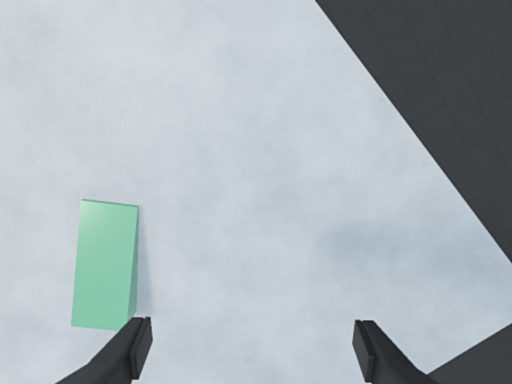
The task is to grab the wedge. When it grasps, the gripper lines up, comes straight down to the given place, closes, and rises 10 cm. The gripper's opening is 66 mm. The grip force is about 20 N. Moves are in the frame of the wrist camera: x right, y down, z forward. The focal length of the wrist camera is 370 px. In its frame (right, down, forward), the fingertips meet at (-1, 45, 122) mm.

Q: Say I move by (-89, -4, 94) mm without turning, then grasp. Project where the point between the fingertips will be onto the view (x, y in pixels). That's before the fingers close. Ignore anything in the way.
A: (101, 262)

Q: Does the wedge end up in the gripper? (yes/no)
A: no

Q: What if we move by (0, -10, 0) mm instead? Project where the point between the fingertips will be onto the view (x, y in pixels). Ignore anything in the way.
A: (252, 299)
